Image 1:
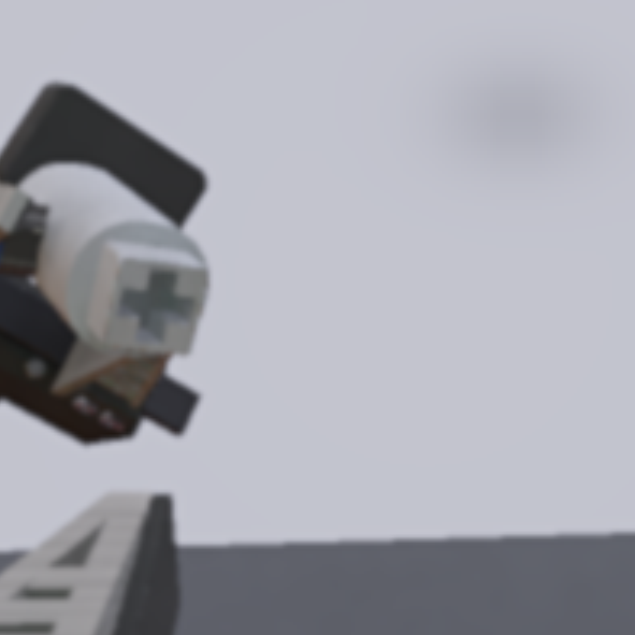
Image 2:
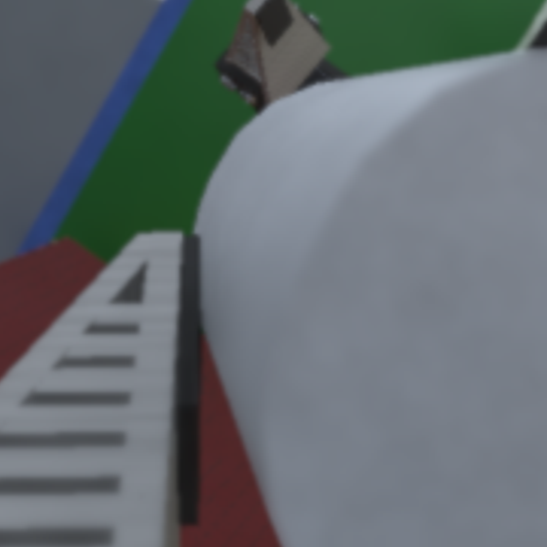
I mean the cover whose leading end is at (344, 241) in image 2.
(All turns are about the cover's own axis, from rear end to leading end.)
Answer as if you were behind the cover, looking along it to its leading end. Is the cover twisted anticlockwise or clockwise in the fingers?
clockwise
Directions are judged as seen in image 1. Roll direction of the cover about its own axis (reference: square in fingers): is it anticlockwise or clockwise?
anticlockwise
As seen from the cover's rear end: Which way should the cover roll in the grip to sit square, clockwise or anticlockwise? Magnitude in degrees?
23 degrees anticlockwise
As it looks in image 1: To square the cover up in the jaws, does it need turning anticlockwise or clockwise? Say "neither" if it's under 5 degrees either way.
clockwise
